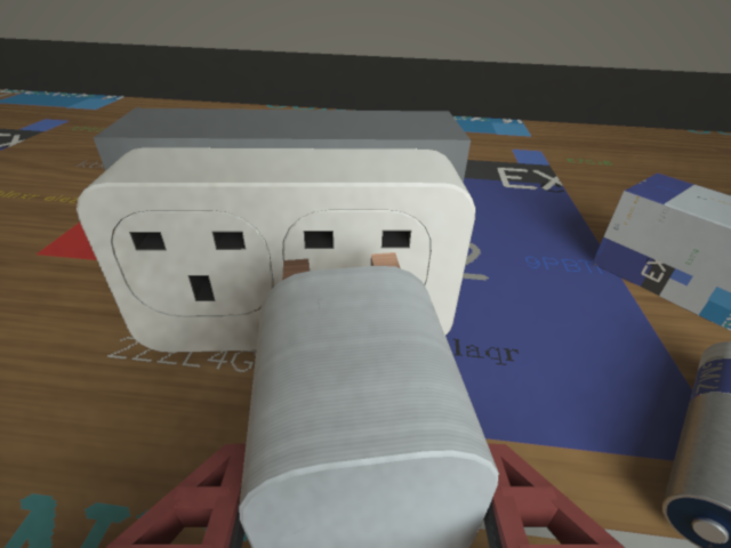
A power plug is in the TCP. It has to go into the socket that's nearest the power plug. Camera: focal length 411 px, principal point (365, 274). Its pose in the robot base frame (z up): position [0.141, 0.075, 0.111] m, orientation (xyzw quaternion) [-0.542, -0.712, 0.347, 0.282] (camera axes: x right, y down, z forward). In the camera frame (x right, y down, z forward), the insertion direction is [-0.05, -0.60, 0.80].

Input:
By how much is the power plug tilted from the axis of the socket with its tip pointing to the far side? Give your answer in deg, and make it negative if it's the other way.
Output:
-0.5
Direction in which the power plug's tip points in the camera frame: [-0.13, -0.60, 0.79]
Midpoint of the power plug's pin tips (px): (341, 290)

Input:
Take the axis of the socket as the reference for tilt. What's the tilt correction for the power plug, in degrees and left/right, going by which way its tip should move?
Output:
4.2° right
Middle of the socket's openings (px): (357, 266)

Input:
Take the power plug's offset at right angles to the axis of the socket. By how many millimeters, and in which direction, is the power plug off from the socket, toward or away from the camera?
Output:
2 mm toward the camera

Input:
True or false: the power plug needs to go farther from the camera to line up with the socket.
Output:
True
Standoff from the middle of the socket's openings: 13 mm

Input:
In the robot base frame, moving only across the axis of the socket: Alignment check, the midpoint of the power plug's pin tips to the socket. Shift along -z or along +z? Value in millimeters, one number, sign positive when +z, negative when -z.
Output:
-2

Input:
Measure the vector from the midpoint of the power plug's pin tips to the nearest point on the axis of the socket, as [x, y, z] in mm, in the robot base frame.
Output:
[-1.5, 4.6, -1.7]
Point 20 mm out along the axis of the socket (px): (360, 311)

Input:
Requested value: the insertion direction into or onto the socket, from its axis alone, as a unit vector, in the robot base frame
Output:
[-0.95, -0.31, 0.00]
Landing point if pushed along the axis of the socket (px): (341, 262)
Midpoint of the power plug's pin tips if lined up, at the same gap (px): (359, 294)
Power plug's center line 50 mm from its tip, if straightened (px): (343, 472)
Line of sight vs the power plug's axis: 39.7°

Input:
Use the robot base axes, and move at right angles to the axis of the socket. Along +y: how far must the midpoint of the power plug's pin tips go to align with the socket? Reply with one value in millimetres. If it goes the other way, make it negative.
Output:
5

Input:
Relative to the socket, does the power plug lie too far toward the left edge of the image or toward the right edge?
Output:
It lies too far toward the left edge.

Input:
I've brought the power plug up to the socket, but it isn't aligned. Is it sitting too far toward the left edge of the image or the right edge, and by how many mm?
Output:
The left edge, 5 mm
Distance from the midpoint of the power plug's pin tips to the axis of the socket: 5 mm
